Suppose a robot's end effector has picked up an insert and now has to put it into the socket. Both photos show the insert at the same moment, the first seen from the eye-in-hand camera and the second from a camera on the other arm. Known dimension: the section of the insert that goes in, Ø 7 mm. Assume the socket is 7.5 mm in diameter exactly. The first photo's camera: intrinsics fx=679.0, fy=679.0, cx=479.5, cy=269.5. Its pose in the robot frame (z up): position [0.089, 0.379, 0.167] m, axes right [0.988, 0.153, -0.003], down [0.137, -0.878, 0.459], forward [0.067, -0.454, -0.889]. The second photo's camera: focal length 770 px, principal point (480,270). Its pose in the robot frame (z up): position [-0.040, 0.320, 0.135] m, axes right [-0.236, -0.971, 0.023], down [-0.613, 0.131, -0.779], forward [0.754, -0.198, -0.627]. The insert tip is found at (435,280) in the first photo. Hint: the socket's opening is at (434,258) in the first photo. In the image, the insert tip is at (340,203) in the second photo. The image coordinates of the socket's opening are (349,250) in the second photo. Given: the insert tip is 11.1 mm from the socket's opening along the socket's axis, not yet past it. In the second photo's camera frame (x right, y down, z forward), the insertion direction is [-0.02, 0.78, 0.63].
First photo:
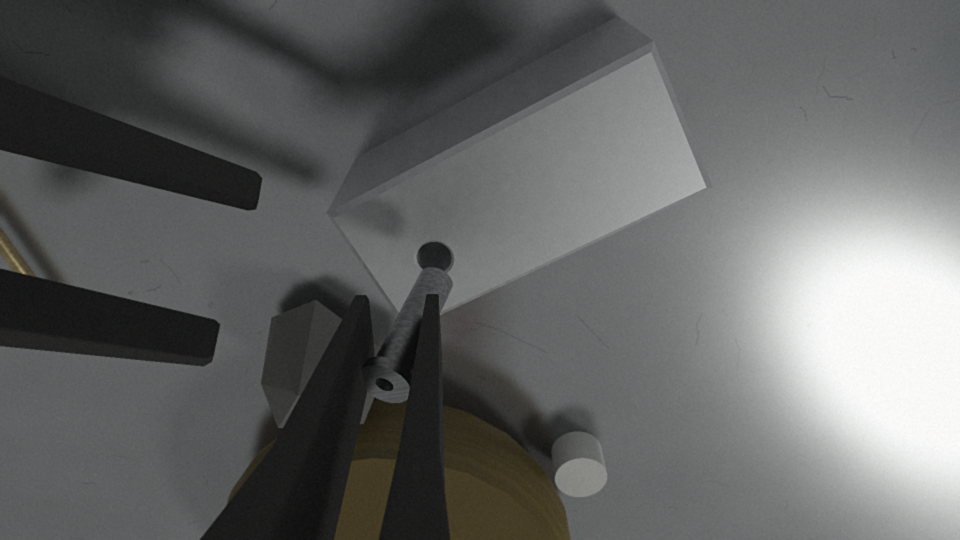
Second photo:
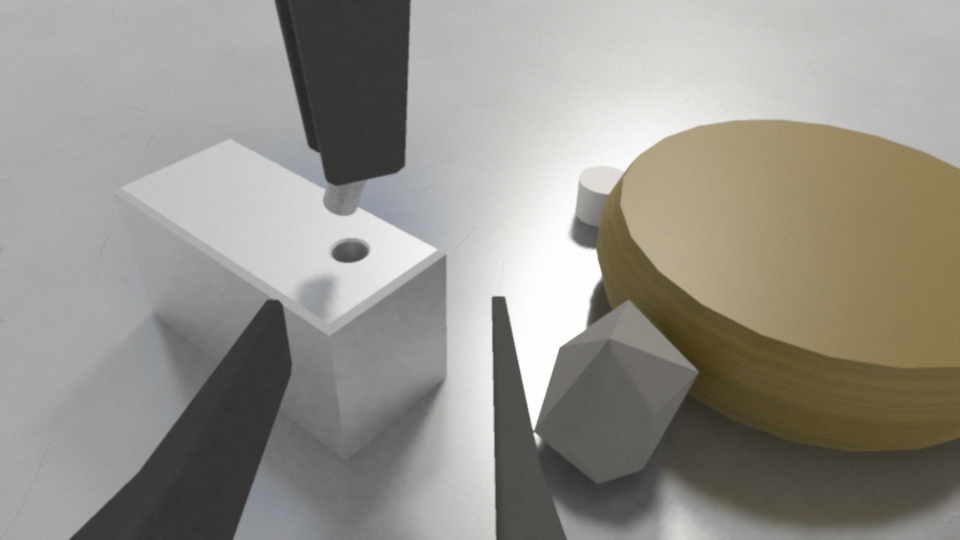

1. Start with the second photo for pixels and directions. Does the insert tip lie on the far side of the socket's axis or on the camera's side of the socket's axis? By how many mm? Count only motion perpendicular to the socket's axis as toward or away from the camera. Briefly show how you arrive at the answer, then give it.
The second photo: leading end at (340,203), socket at (349,250)
The first photo: leading end at (435,280), socket at (434,258)
Let g be the gap along the axis, d the offset away from the second photo's camera, and s the offset to the right in the second photo
s ≈ -0.9 mm
In the second photo it looks 9.4 mm out along the axis: 0.8 g + 0.6 d = 9.4
In the first photo it looks 1.0 mm across the axis (right is positive): 1.0 d - 0.04 s = 1.0
Solving: g = 11.0 mm, d = 1.0 mm
=> 1.0 mm to the far side

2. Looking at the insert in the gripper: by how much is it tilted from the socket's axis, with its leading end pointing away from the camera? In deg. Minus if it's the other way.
13
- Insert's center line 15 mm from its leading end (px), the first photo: (409,334)
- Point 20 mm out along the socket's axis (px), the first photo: (427,306)
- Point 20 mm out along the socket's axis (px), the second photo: (341,166)
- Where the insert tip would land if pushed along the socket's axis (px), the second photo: (345,247)
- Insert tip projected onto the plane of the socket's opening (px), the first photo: (439,256)

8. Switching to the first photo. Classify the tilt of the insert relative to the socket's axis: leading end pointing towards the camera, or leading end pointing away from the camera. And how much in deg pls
16° towards

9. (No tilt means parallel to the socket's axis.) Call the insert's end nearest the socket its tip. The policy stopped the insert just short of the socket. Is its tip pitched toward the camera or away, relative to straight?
Its tip is pitched toward the camera.
